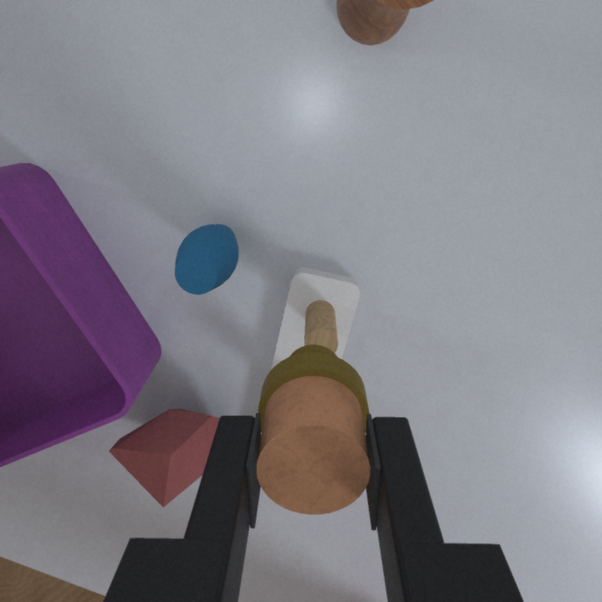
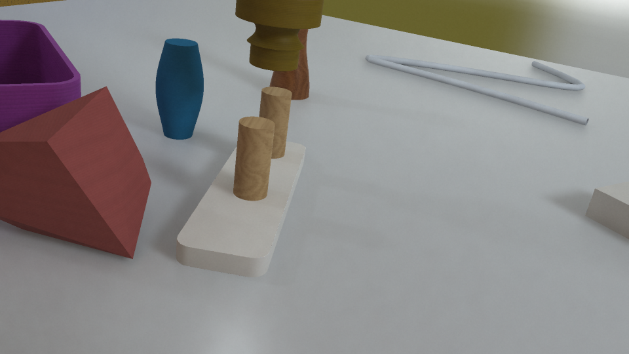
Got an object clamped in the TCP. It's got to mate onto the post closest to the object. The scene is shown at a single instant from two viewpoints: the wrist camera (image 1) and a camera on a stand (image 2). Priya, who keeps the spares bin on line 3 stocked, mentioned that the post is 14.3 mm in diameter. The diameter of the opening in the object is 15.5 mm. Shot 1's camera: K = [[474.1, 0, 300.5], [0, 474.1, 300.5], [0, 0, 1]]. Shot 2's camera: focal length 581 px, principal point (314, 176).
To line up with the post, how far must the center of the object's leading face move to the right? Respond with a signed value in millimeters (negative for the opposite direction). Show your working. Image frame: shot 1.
Leading end at (313, 368), post at (321, 344)
Gap along the axis ≈ 13.5 mm
Pushed straight on, it lands at (313, 352)
Its miss has a component of 7.7 px to the left
Scale that way ≈ 2.36 px/mm
Offset = 7.7 / 2.36 = 3.3 mm
Final answer: 3.3
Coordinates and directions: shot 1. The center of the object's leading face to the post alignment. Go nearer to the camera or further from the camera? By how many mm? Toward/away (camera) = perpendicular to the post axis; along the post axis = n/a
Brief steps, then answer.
Shot 1: leading end at (313, 368), post at (321, 344)
Shot 2: leading end at (273, 64), post at (276, 91)
Let g be the gap along the axis, d the offset away from shot 1's camera, and s the offset to the right in shot 1
s ≈ -3.2 mm
In shot 1 it looks 9.6 mm out along the axis: 0.47 g + 0.88 d + 0.02 s = 9.6
In shot 2 it looks 11.8 mm out along the axis: 0.96 g - 0.28 d + 0.03 s = 11.8
Solving: g = 13.5 mm, d = 3.8 mm
Final answer: Nearer, 3.8 mm
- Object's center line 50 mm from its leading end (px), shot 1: (313, 454)
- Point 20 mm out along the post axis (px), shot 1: (321, 368)
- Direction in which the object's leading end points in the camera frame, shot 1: [0.03, -0.39, 0.92]
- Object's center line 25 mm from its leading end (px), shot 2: (279, 8)
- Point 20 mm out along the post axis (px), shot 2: (281, 49)
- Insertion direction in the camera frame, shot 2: [-0.13, 0.90, 0.41]
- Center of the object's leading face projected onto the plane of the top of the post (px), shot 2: (270, 93)
